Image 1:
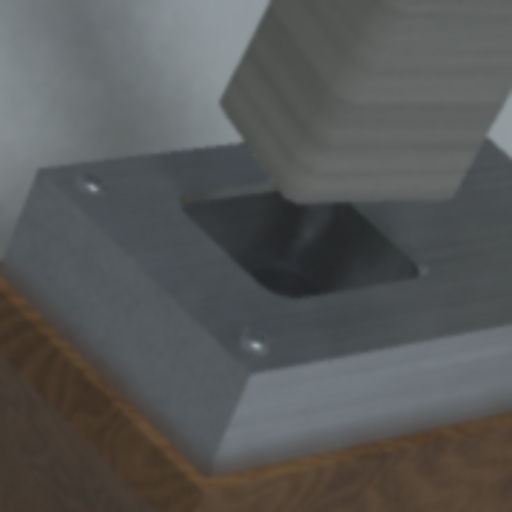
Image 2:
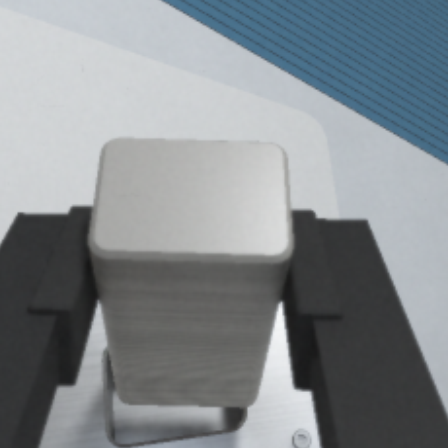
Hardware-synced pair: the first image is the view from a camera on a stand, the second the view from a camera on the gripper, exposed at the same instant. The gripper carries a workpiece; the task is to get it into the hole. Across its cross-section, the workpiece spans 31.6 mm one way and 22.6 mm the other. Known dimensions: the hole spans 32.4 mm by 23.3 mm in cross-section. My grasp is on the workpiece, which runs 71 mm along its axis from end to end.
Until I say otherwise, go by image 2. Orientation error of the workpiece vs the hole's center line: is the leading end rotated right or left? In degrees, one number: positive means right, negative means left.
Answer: -0.7

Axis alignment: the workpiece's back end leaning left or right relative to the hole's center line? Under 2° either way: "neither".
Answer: neither

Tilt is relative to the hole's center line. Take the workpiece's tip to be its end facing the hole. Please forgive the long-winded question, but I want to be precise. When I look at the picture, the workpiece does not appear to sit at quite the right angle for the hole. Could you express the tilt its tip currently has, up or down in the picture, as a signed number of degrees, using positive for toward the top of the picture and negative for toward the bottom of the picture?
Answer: -5.8°

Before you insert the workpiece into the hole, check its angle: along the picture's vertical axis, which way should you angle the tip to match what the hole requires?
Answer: Up

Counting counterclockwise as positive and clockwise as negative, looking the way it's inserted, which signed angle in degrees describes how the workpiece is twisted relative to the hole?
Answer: -8.9°

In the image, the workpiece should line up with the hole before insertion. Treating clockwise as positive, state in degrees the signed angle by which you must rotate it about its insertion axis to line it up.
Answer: -8.9°

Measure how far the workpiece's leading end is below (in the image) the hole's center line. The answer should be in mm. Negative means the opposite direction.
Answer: -2.4

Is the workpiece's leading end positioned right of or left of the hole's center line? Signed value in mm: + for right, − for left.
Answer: 3.8
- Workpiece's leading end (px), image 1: (335, 152)
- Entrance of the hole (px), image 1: (305, 235)
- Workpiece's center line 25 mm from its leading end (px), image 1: (408, 14)
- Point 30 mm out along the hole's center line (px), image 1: (381, 62)
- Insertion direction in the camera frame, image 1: [-0.40, 0.73, 0.56]
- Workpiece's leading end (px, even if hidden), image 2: (188, 356)
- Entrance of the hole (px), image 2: (173, 384)
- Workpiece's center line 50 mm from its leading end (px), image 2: (191, 254)
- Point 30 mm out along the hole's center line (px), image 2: (170, 351)
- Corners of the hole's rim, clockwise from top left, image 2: (104, 345), (231, 327), (245, 425), (110, 445)
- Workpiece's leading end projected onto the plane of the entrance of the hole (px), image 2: (189, 373)
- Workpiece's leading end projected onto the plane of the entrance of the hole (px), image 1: (293, 246)
